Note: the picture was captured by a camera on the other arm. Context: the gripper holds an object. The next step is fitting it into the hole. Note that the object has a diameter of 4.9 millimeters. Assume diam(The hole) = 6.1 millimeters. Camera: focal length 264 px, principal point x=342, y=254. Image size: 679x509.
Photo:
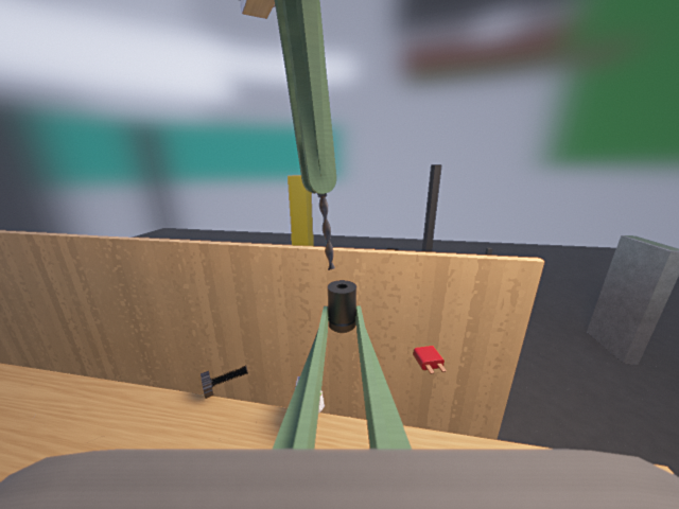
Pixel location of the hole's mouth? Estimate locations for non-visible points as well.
x=342, y=286
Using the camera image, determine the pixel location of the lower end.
x=331, y=269
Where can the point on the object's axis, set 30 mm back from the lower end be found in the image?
x=324, y=214
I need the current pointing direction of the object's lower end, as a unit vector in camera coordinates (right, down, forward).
[0.10, 0.95, 0.28]
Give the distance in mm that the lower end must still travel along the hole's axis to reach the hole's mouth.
8.3 mm
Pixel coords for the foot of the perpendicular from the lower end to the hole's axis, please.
x=342, y=272
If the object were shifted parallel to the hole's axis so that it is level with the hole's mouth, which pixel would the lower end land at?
x=331, y=282
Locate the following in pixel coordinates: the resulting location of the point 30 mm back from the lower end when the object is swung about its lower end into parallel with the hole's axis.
x=330, y=214
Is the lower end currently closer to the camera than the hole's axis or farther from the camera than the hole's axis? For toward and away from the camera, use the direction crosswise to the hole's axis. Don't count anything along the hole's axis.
Farther
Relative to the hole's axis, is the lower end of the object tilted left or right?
Right
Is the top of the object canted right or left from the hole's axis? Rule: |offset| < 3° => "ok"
Left
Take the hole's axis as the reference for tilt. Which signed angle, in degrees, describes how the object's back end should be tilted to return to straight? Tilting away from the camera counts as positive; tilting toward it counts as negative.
-3.0°
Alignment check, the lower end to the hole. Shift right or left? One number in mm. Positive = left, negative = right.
-5.7
